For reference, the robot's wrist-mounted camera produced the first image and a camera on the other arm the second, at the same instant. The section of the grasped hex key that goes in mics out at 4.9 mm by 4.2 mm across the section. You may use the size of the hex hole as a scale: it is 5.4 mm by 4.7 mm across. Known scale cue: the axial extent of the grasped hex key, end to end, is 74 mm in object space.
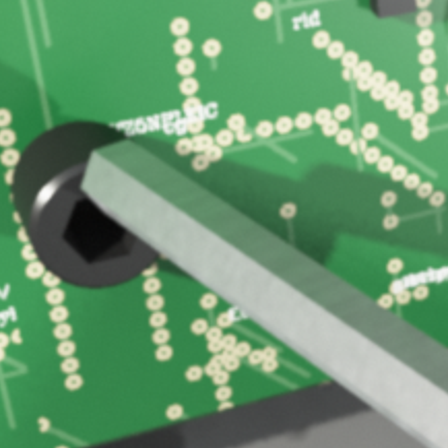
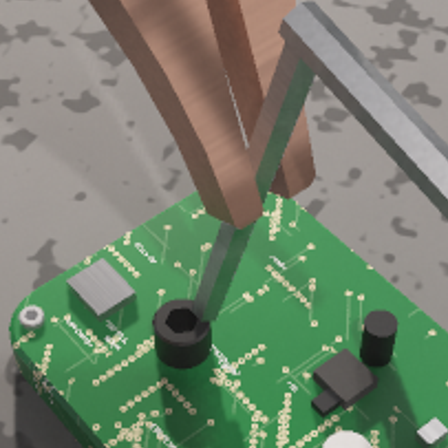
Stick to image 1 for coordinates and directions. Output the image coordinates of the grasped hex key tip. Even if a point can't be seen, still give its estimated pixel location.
[114, 173]
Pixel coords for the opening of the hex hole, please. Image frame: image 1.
[103, 227]
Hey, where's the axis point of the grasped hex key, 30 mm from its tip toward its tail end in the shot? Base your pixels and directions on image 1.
[395, 368]
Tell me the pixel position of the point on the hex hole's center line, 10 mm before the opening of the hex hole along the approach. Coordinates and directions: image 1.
[140, 299]
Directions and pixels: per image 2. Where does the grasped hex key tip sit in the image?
[205, 309]
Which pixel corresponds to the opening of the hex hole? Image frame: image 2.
[181, 320]
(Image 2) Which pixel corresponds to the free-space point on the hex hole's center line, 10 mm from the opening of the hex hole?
[179, 281]
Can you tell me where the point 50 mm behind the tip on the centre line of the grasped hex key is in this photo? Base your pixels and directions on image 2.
[269, 141]
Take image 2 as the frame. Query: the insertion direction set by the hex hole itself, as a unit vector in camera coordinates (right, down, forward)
[0.05, 0.62, 0.78]
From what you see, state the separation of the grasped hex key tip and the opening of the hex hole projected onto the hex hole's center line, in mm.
1 mm
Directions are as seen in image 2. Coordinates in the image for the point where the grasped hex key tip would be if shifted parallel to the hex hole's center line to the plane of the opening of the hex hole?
[206, 312]
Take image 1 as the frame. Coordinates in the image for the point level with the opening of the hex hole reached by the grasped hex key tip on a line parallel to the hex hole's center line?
[111, 169]
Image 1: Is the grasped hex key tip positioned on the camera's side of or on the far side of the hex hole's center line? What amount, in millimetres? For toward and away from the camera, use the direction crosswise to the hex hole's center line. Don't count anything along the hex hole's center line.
Camera's side, 3 mm
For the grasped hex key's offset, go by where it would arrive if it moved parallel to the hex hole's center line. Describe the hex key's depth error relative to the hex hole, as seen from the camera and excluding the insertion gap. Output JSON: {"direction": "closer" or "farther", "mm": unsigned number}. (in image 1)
{"direction": "closer", "mm": 3}
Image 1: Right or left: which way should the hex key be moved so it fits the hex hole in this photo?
left
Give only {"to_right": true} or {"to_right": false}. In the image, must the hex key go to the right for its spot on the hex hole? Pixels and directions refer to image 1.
{"to_right": false}
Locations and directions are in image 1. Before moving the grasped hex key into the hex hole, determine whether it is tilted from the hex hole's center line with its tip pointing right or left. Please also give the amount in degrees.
Left, 15 degrees
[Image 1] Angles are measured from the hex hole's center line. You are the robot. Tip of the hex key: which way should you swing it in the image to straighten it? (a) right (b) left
a
